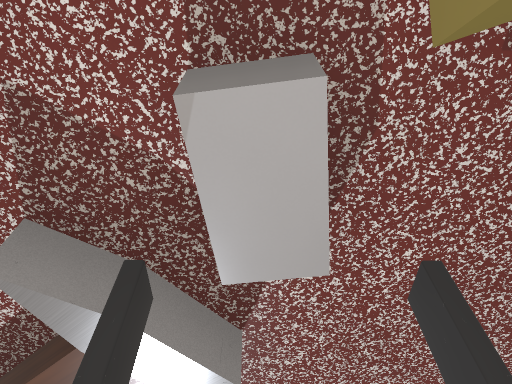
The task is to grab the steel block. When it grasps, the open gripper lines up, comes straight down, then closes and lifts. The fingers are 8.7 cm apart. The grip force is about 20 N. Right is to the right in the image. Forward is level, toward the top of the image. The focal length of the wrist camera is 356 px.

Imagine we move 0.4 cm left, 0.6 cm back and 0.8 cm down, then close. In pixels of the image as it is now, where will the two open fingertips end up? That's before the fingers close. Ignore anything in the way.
(147, 273) and (390, 273)

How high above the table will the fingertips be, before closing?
2.9 cm

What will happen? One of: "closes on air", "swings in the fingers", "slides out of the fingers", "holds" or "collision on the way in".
closes on air

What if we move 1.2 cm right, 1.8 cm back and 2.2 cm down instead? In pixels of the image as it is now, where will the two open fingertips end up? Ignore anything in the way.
(199, 268) and (411, 268)

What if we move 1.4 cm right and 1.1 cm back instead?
(196, 301) and (446, 301)

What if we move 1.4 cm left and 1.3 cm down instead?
(117, 253) and (360, 253)

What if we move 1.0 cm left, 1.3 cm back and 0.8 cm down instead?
(134, 287) and (369, 287)

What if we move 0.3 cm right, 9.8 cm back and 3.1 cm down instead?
(197, 359) and (354, 359)
